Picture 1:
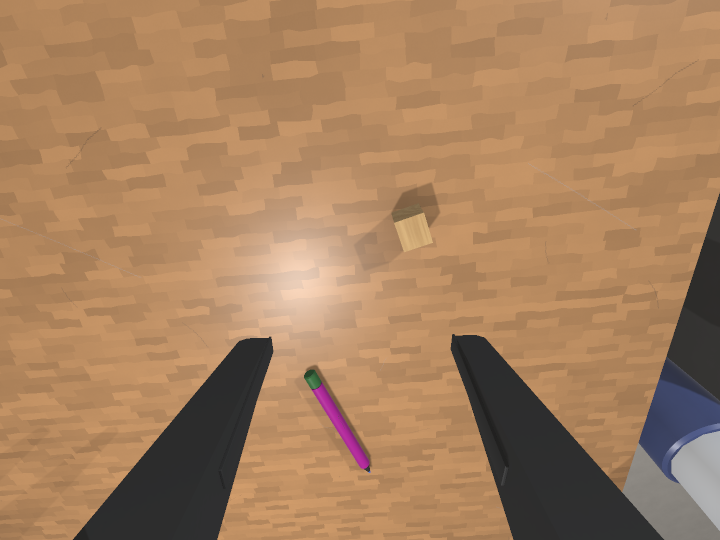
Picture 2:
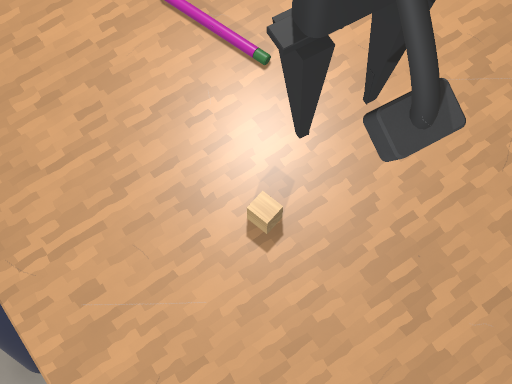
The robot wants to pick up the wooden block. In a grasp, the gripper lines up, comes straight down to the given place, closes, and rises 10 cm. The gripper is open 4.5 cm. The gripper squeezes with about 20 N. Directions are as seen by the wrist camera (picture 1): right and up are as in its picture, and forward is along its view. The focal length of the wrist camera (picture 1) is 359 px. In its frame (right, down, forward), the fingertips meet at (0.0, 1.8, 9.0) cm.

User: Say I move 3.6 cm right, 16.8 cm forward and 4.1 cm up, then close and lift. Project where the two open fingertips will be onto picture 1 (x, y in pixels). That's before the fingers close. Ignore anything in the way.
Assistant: (379, 239) and (441, 238)

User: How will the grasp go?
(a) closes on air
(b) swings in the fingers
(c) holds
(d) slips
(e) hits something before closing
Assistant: c

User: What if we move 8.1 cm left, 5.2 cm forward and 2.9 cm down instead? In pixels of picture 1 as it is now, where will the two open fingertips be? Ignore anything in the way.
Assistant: (100, 390) and (213, 388)

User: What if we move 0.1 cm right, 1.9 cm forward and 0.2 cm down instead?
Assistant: (291, 337) and (438, 335)

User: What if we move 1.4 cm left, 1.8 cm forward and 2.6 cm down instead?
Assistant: (239, 419) and (388, 417)

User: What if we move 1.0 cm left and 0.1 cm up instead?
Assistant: (233, 341) and (412, 339)

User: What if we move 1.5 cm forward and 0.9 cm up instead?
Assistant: (284, 303) and (438, 301)

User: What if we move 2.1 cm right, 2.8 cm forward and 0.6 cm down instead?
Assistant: (356, 343) and (492, 341)

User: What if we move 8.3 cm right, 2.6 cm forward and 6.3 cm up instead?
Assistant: (547, 133) and (686, 130)
